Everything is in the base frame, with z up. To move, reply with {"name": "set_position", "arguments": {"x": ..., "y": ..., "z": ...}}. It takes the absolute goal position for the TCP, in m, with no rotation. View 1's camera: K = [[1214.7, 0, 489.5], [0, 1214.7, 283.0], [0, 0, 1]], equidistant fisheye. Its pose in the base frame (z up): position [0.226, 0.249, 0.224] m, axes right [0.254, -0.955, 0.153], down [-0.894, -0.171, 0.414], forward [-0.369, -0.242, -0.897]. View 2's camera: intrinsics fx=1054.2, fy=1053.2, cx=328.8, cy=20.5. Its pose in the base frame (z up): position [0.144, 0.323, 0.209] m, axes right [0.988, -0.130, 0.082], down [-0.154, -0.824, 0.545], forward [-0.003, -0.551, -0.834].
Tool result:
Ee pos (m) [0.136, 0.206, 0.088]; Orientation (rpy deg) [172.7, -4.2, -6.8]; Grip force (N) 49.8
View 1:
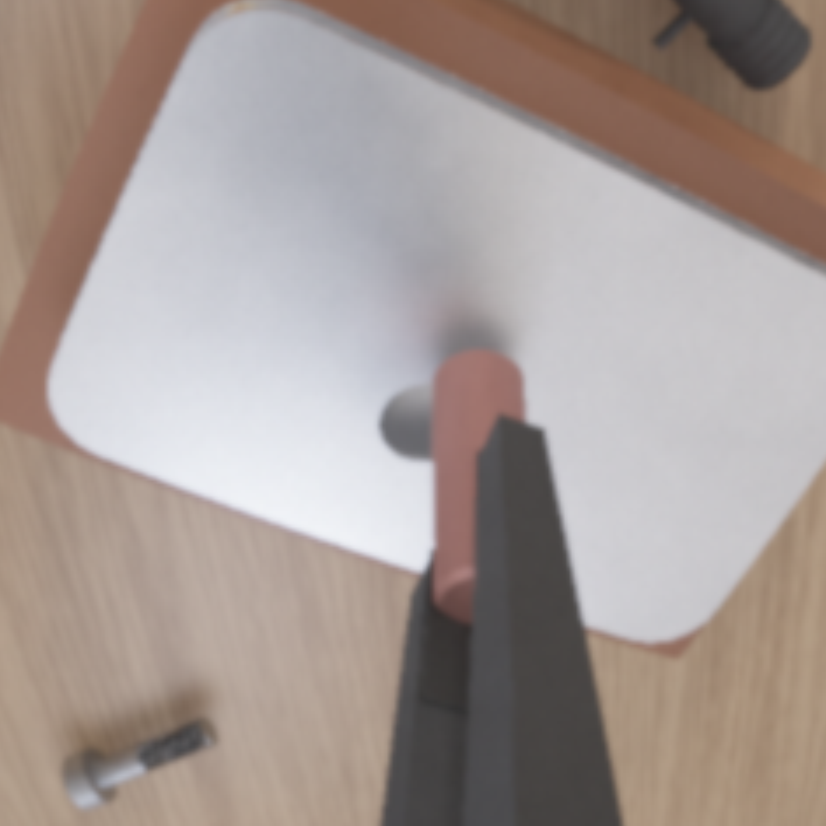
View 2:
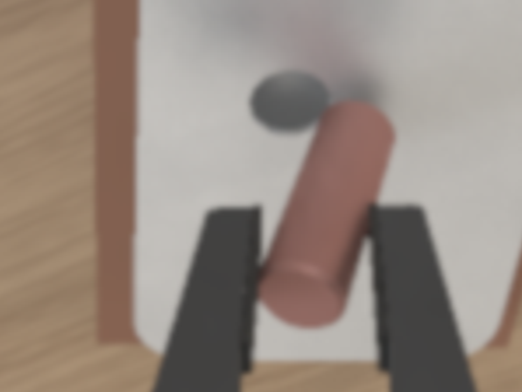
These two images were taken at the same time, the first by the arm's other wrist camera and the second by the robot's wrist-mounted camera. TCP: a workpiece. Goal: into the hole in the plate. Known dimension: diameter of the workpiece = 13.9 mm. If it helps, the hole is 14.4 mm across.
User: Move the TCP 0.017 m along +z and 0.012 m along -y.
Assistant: {"name": "set_position", "arguments": {"x": 0.136, "y": 0.194, "z": 0.105}}
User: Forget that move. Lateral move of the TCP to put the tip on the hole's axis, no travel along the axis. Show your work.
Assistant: Now at [0.136, 0.206, 0.088]
Move by [-0.011, 0.005, 0.000]
x: 0.136 - 0.011 = 0.125
y: 0.206 + 0.005 = 0.211
z: 0.088 + 0.000 = 0.088
So: {"name": "set_position", "arguments": {"x": 0.125, "y": 0.211, "z": 0.088}}
